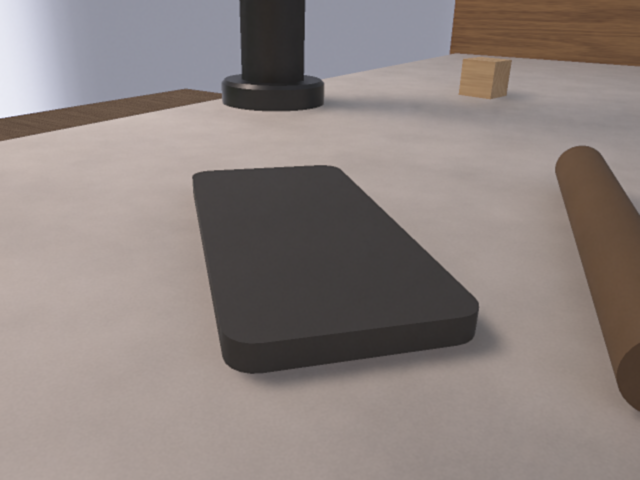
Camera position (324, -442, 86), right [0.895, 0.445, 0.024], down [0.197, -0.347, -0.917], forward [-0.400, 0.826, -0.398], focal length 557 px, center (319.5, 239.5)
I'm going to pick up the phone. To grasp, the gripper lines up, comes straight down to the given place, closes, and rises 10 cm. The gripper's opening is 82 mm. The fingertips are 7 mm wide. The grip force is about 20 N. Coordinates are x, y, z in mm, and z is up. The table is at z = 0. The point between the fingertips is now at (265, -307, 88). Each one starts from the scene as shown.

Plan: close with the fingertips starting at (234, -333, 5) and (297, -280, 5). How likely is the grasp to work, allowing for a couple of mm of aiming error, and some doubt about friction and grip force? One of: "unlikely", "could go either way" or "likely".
likely

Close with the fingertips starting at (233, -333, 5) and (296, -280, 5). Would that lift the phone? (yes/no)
yes

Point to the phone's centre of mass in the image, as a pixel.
(299, 233)

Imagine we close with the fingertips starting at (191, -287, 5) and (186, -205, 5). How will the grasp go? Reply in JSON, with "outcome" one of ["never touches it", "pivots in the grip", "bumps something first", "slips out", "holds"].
{"outcome": "slips out"}

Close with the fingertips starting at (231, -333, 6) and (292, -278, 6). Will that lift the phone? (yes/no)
yes

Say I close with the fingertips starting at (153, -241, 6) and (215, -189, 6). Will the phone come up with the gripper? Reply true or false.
false

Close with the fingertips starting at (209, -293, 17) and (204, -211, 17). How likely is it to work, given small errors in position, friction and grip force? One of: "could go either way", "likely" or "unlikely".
unlikely

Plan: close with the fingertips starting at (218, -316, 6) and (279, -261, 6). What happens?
It's held firmly, and lifts cleanly.

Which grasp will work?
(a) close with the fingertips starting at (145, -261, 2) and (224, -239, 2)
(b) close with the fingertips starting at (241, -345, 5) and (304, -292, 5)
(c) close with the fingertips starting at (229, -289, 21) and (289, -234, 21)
(b)
